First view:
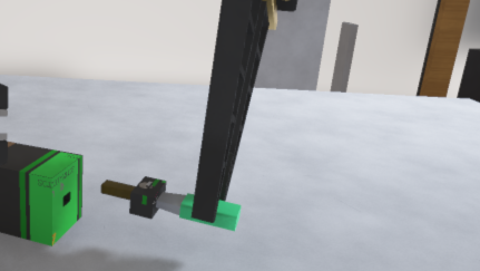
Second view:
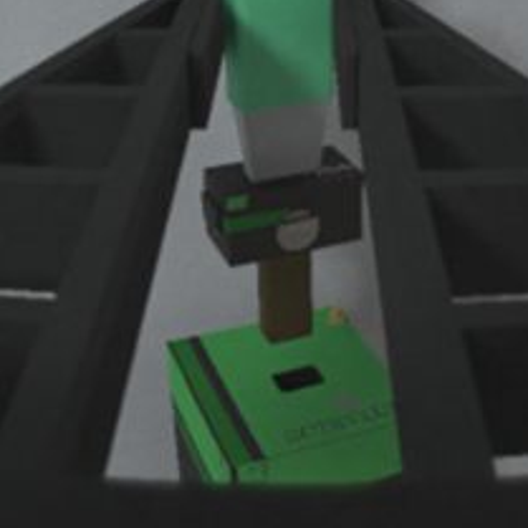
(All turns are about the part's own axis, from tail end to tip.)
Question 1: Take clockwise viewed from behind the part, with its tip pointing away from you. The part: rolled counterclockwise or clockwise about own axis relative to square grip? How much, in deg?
23° counterclockwise
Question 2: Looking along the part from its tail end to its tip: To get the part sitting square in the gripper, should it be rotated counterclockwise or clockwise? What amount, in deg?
23° clockwise
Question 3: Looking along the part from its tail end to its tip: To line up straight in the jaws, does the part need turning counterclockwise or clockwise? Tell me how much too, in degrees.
23° clockwise
